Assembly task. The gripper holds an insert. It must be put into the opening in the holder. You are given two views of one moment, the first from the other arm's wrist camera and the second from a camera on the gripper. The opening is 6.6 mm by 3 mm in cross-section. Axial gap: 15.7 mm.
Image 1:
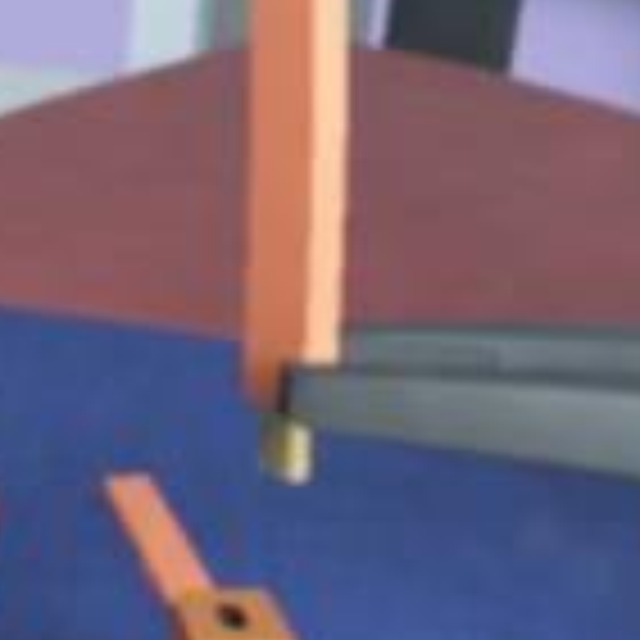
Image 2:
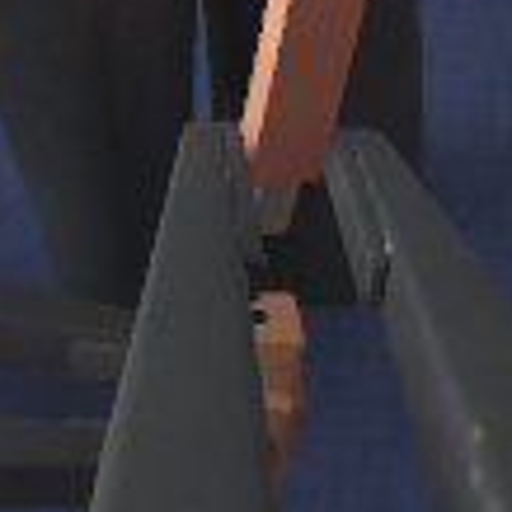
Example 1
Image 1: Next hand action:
Tilt the insert's back end 4 degrees towards the camera, pivoting on its tip. Roll it 24 degrees clockwise, as seen from its back end. Shift the insert 0.004 m left and 0.001 m towards the camera. Then slide it straight in.
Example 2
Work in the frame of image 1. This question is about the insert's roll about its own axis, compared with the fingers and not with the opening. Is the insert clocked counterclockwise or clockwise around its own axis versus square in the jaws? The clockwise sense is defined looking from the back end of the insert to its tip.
Counterclockwise
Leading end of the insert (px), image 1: (282, 473)
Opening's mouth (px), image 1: (231, 616)
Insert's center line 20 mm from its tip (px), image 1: (292, 272)
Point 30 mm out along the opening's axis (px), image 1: (251, 329)
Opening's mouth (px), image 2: (243, 315)
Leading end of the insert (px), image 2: (264, 227)
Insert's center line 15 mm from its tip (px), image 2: (291, 111)
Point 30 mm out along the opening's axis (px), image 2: (278, 99)
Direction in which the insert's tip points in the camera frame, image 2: [-0.13, 0.87, 0.48]
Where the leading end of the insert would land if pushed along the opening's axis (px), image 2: (245, 336)
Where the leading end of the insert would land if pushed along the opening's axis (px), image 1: (270, 616)
